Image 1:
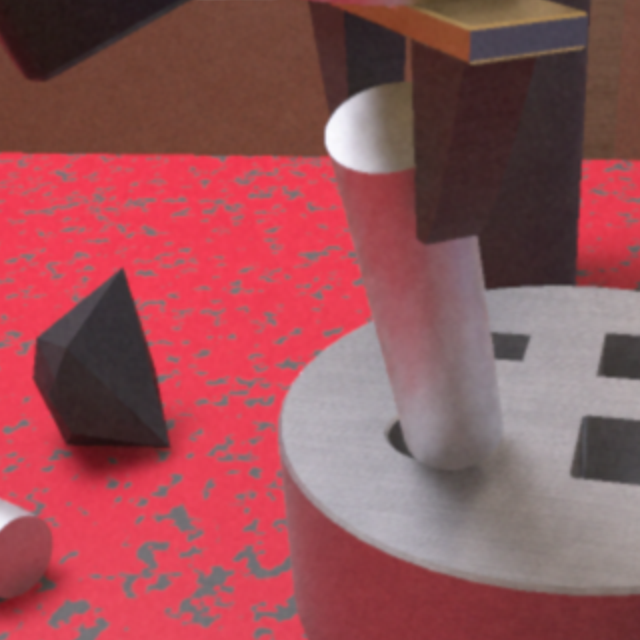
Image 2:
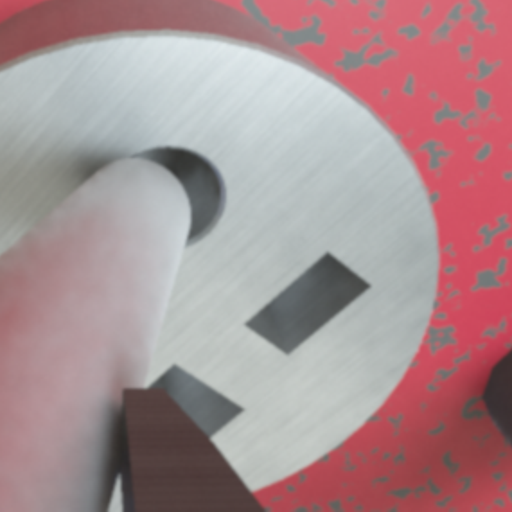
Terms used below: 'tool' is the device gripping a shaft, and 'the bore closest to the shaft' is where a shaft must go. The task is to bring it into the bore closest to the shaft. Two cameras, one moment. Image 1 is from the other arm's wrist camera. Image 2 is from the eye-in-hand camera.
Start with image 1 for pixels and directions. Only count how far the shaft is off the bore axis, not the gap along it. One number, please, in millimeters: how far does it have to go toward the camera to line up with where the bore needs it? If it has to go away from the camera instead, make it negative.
-7.9 mm

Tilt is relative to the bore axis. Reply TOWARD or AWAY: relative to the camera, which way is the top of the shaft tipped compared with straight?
TOWARD

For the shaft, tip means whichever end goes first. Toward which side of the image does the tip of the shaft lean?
Right

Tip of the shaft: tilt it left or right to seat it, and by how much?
Left by 7°

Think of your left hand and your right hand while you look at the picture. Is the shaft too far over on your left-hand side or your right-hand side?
It's too far over on the right-hand side.

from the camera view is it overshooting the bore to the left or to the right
to the right
